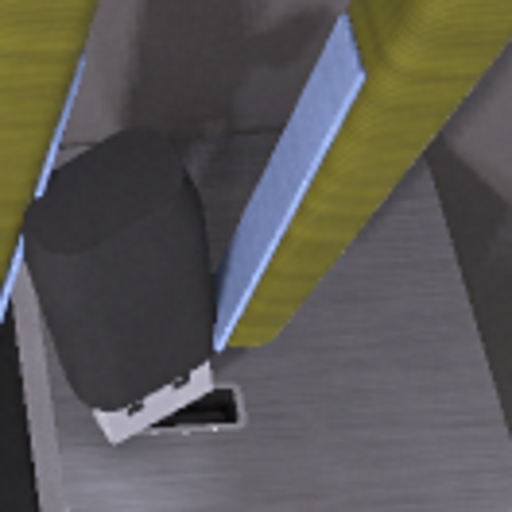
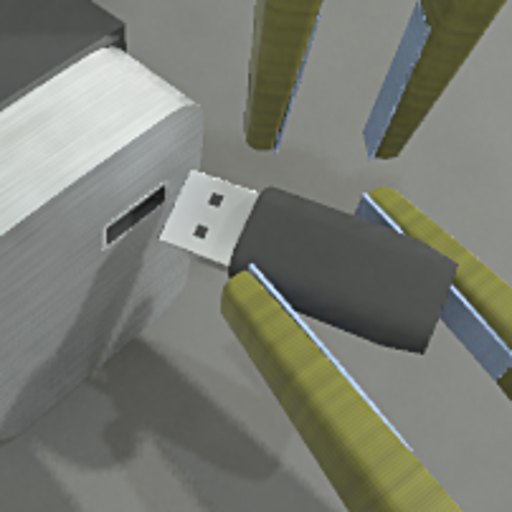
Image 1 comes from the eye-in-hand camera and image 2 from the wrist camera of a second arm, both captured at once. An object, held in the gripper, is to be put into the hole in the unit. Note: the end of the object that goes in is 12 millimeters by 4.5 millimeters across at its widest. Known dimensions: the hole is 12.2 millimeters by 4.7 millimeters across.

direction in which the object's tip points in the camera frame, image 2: [-0.86, -0.37, 0.35]

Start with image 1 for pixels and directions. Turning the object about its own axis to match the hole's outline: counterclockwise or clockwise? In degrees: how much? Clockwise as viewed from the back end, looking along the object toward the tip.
20.6 degrees clockwise

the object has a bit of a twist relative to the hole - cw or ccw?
ccw
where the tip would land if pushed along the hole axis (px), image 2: (155, 191)
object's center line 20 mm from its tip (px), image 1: (131, 314)

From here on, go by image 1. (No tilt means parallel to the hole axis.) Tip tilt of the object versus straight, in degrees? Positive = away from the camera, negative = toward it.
+14.1°

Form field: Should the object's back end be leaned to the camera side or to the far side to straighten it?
The back end should be leaned 14.1° to the far side.
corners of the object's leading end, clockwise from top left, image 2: (190, 168), (197, 180), (164, 249), (156, 239)

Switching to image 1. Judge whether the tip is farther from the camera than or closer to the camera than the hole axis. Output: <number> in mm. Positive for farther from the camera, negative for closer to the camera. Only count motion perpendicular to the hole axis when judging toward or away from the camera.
-3.6

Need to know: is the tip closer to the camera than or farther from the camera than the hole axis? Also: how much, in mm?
3.6 mm closer
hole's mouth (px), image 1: (180, 408)

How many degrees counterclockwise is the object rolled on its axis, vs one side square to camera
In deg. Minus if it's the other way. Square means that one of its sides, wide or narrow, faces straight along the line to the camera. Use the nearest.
16.4
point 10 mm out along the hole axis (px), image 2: (182, 254)
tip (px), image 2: (177, 209)
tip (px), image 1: (153, 402)

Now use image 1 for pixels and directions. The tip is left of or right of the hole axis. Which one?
left

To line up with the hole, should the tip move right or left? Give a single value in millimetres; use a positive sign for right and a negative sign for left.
3.0

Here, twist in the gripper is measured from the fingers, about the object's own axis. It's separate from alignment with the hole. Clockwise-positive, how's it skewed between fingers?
-24.4°

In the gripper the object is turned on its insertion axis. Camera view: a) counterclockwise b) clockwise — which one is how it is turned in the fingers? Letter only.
a

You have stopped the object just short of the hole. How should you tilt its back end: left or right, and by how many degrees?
Right, 12.1°

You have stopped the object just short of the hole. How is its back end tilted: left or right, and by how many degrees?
Left, 12.1°
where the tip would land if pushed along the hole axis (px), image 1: (146, 427)
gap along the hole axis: 4.7 mm
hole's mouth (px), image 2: (136, 214)
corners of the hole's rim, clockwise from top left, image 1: (122, 395), (232, 388), (239, 422), (128, 429)
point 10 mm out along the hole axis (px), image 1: (198, 352)
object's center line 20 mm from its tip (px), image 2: (300, 254)

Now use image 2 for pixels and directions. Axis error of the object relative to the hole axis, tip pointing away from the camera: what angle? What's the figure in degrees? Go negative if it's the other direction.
-0.3
